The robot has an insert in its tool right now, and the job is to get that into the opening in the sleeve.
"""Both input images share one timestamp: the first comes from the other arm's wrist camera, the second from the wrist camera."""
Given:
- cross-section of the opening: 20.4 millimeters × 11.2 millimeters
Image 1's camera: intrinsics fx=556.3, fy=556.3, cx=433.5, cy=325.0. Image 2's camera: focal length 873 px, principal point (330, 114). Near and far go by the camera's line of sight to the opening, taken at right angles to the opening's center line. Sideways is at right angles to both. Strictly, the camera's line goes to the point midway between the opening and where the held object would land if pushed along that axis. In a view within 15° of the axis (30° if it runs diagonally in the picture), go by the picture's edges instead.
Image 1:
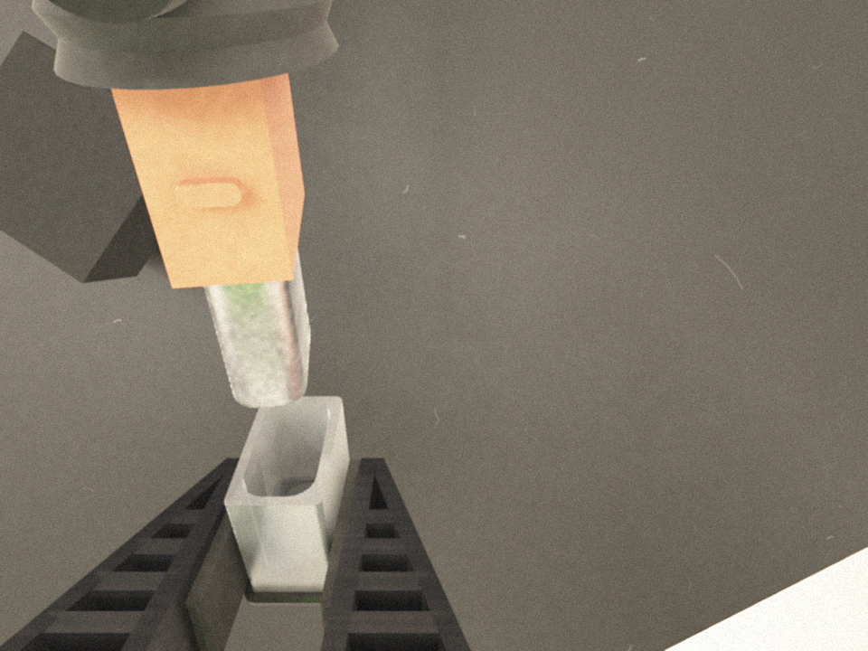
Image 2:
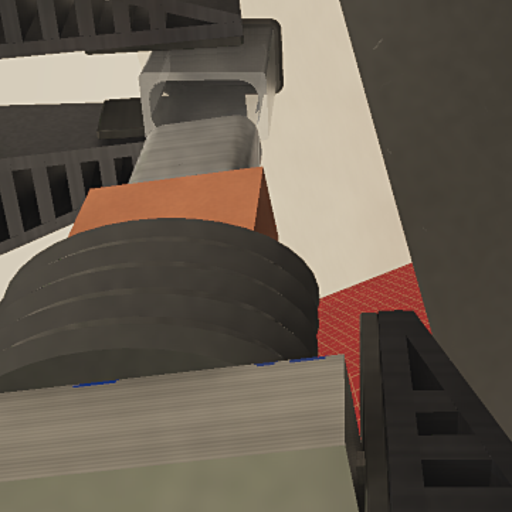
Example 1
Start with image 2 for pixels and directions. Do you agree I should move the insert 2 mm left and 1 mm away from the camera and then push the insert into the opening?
No. Turn the insert 8° clockwise, as seen from its back end. Then make that move, and guide it straight in.
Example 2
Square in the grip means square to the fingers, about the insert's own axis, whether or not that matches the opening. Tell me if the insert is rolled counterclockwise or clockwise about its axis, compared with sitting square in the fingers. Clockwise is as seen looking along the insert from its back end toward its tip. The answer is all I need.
Counterclockwise
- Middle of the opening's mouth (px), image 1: (289, 445)
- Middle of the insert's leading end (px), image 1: (275, 365)
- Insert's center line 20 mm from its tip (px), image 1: (251, 244)
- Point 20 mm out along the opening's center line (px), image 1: (268, 345)
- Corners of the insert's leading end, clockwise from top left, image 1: (250, 333), (310, 328), (305, 403), (233, 410)
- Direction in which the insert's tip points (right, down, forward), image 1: [0.00, 0.83, 0.56]
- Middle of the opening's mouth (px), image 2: (204, 107)
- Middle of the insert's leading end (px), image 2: (205, 144)
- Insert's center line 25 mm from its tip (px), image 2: (182, 227)
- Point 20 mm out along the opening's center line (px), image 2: (188, 161)
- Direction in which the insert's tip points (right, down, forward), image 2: [0.01, -0.45, 0.89]
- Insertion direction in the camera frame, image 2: [0.01, -0.45, 0.89]
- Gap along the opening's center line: 15 mm
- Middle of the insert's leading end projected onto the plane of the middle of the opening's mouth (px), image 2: (215, 106)
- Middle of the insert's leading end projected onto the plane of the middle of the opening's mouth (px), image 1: (290, 435)
